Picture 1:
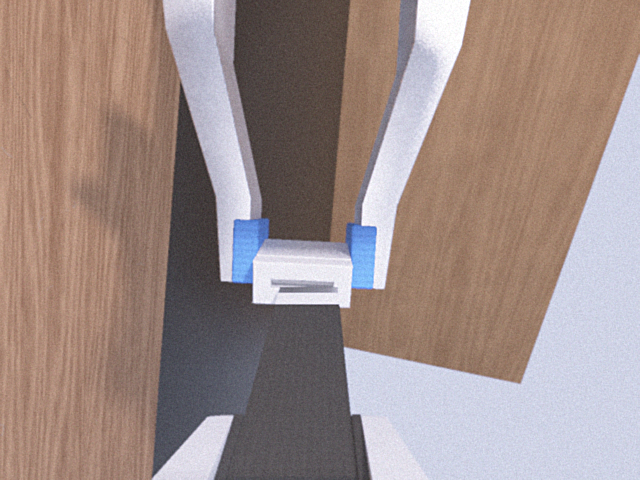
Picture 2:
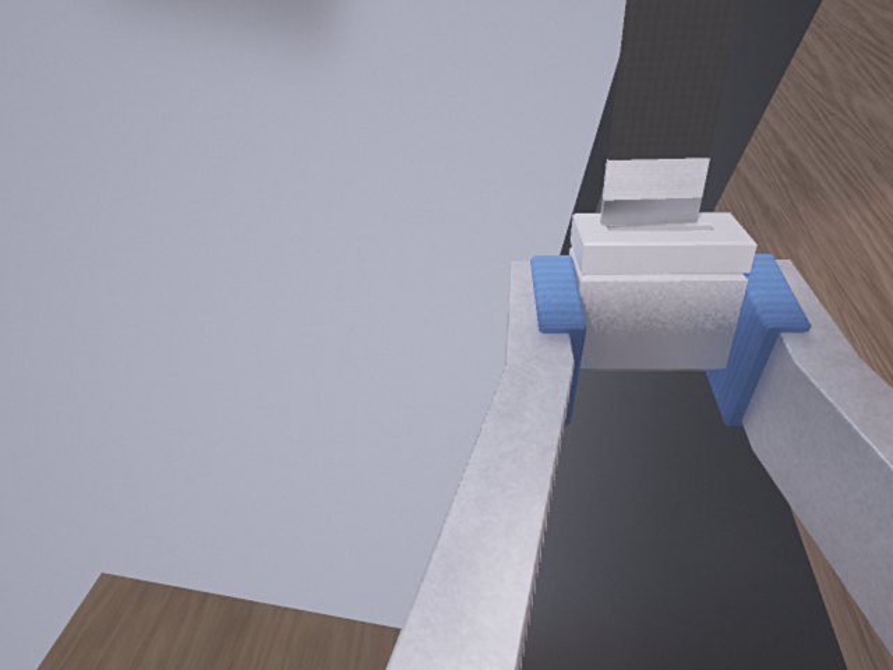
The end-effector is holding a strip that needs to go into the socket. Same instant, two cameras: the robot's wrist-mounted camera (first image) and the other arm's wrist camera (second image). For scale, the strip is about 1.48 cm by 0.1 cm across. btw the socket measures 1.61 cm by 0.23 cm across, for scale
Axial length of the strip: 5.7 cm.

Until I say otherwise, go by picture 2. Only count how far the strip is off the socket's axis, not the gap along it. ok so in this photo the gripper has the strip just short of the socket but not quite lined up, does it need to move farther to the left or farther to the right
farther to the right
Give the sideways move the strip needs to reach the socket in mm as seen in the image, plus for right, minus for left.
+2 mm
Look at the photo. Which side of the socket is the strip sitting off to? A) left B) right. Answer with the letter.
A
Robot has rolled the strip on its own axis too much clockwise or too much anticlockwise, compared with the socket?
anticlockwise
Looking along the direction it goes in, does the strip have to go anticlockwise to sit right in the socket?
No
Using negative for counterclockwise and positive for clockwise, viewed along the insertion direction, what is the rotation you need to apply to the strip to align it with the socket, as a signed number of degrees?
+3°
